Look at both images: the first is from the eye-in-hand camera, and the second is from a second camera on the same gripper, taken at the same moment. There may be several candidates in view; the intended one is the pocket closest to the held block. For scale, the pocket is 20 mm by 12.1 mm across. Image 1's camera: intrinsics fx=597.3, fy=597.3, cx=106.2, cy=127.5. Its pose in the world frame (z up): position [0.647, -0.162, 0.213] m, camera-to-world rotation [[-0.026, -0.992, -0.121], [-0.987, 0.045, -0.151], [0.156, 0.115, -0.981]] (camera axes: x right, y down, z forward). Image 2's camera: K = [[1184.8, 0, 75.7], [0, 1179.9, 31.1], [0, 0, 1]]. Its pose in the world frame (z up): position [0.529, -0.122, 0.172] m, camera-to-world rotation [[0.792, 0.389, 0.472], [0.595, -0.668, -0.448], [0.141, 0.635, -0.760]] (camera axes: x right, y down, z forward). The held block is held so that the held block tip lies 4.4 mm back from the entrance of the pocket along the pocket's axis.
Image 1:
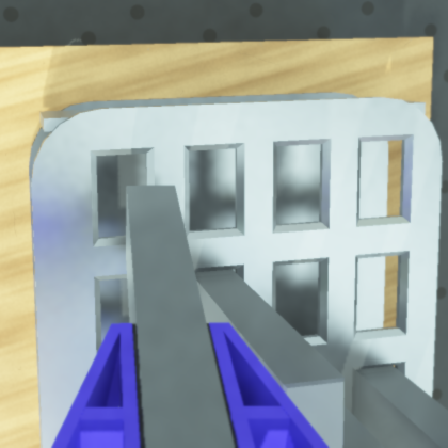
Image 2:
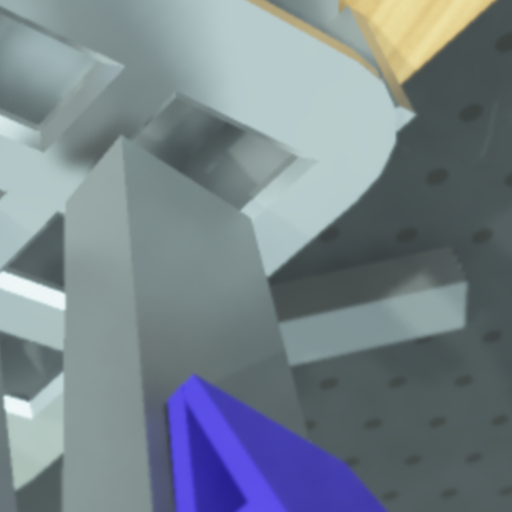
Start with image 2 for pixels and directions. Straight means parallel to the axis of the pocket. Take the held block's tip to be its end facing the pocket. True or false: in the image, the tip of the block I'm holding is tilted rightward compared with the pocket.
True
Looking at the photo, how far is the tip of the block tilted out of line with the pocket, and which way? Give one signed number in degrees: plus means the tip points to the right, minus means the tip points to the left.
3°
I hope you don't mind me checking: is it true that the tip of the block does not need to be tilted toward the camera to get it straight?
No
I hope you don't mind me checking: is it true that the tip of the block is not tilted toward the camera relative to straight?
Yes
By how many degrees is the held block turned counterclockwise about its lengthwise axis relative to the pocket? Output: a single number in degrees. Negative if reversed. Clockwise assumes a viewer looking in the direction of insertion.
0
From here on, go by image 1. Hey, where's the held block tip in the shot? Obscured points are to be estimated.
(149, 220)
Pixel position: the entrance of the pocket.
(123, 197)
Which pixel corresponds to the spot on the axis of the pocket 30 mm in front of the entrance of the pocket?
(153, 234)
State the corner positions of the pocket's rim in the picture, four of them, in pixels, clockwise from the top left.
(96, 156), (147, 154), (149, 236), (99, 240)
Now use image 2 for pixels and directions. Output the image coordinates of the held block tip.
(158, 208)
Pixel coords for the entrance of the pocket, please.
(208, 167)
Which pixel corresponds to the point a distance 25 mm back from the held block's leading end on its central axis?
(175, 344)
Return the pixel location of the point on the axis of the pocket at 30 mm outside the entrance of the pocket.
(276, 383)
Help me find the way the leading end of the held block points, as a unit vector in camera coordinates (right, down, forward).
[0.00, -0.39, 0.92]
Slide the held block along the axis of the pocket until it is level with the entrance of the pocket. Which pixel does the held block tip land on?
(151, 180)
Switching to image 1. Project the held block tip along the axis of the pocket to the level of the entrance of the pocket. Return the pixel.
(145, 215)
